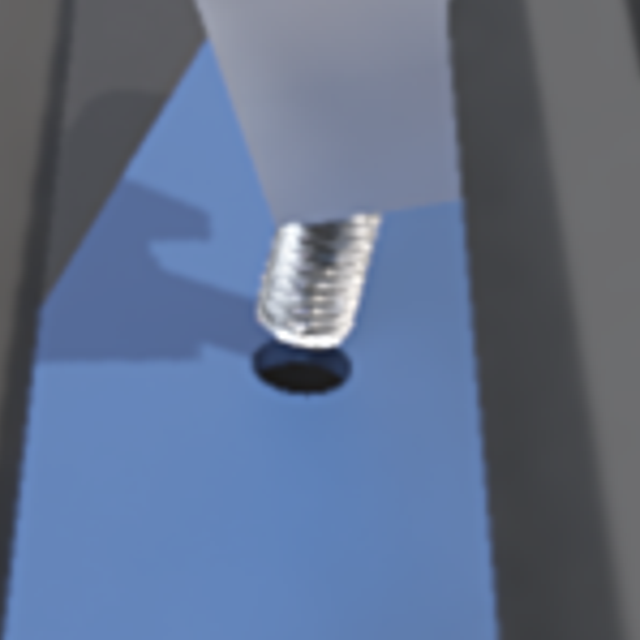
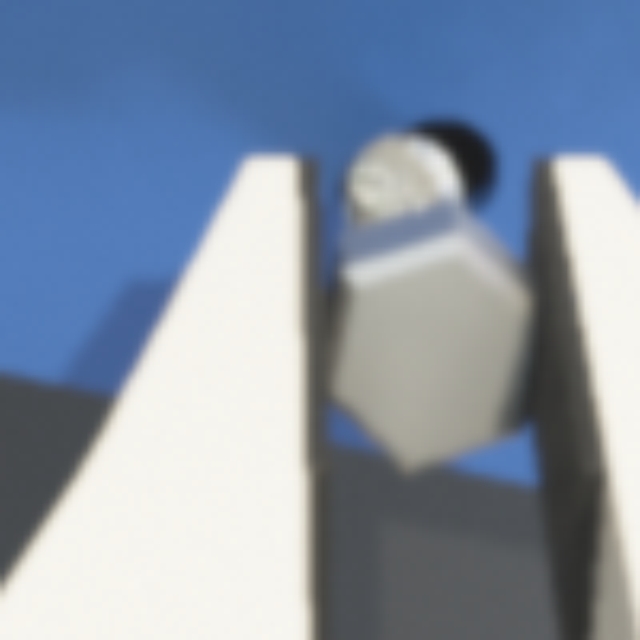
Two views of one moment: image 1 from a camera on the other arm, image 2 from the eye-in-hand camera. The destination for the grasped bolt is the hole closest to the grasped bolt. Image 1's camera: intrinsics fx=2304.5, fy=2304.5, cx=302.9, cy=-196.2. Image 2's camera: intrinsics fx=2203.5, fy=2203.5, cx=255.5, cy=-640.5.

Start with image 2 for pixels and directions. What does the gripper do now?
Swing the grasped bolt's rear end 9° further from the camera, pivoting on its tip. Shift the grasped bolt 0.32 cm to the right. Then push it straight in.

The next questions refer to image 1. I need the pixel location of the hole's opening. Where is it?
(301, 365)

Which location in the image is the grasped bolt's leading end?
(301, 319)

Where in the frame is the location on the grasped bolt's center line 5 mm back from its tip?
(315, 268)

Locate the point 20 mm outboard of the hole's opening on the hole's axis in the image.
(319, 148)

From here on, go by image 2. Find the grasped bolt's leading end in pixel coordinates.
(400, 189)

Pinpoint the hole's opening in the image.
(442, 171)

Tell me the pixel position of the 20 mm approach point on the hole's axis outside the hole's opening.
(469, 332)

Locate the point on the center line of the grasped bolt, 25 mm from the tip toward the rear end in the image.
(431, 339)

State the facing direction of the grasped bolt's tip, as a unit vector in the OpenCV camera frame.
[-0.01, 0.02, 1.00]

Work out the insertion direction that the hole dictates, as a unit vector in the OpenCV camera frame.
[0.00, -0.14, 0.99]

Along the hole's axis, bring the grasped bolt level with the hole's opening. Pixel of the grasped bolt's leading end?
(398, 173)

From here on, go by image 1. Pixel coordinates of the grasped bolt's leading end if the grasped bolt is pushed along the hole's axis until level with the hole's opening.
(299, 342)
